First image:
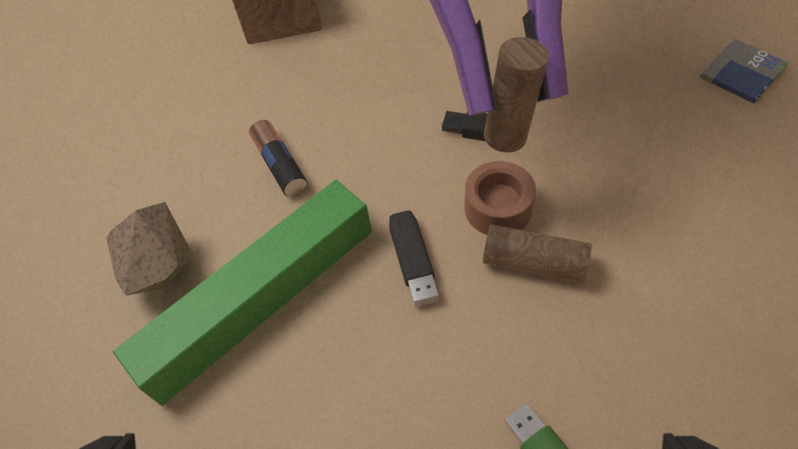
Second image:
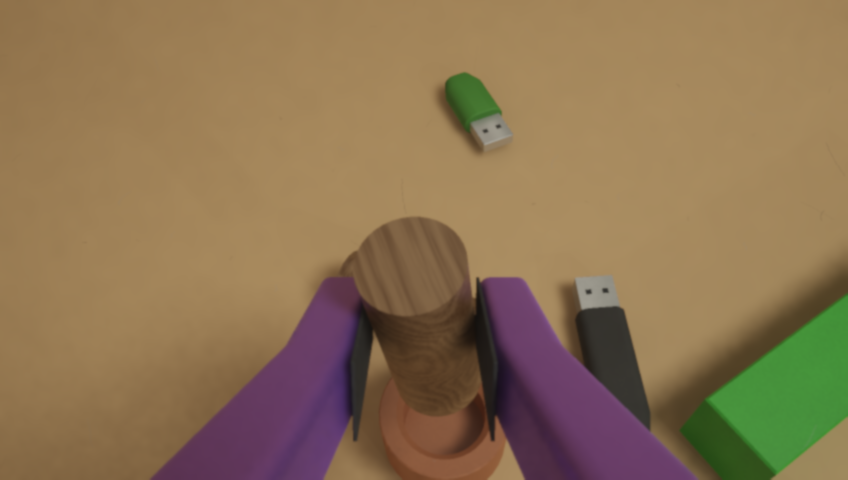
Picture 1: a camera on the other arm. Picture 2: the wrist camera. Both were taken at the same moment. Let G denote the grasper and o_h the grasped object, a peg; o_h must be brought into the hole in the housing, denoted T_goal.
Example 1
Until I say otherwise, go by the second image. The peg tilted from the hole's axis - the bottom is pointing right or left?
Right
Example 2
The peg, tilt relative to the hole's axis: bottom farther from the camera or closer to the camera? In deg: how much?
0 degrees
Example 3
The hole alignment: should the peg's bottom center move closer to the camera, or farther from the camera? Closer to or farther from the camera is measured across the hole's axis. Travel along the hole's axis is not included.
Farther
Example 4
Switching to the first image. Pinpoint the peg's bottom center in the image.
[505, 136]
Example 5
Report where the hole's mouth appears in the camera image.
[500, 188]
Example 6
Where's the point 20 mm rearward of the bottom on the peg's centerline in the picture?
[512, 104]
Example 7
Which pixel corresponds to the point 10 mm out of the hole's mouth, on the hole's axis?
[501, 175]
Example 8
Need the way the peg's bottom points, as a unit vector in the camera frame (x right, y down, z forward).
[-0.01, 0.57, 0.82]
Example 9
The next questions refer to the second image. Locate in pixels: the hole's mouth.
[444, 411]
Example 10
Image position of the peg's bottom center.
[438, 374]
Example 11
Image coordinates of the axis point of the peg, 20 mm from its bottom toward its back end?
[428, 335]
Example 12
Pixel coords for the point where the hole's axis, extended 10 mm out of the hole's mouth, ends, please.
[444, 397]
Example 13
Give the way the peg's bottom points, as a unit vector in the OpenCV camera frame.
[0.12, 0.55, 0.83]
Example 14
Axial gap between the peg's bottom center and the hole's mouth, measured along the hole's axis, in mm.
34.1 mm
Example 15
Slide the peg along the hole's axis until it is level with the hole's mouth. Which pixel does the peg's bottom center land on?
[439, 425]
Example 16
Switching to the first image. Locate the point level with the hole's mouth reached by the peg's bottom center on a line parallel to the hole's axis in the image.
[500, 181]
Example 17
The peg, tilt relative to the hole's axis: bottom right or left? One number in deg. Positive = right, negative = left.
-5
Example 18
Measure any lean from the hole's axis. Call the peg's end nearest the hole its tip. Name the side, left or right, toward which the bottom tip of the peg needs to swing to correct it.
right
